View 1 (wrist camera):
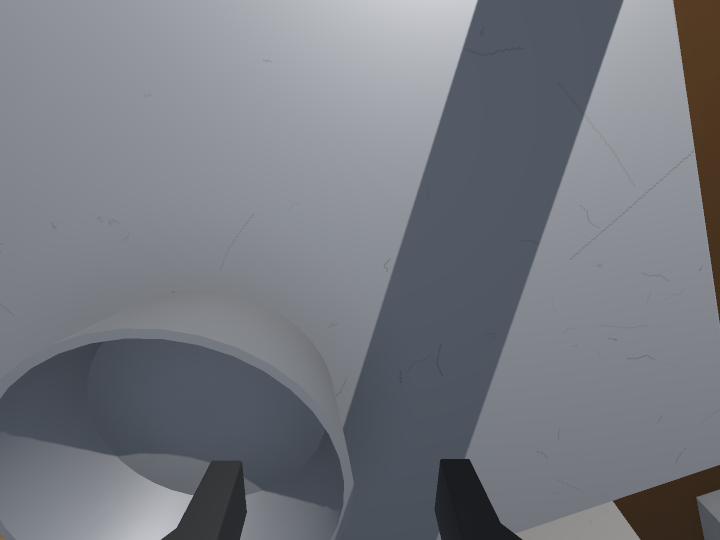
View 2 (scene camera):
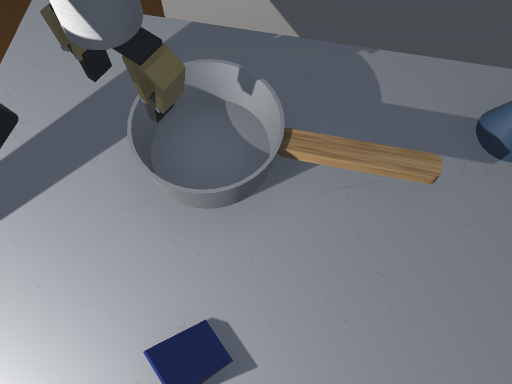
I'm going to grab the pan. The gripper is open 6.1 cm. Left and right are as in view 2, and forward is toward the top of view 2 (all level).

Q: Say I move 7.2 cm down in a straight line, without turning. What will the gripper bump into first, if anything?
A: The pan
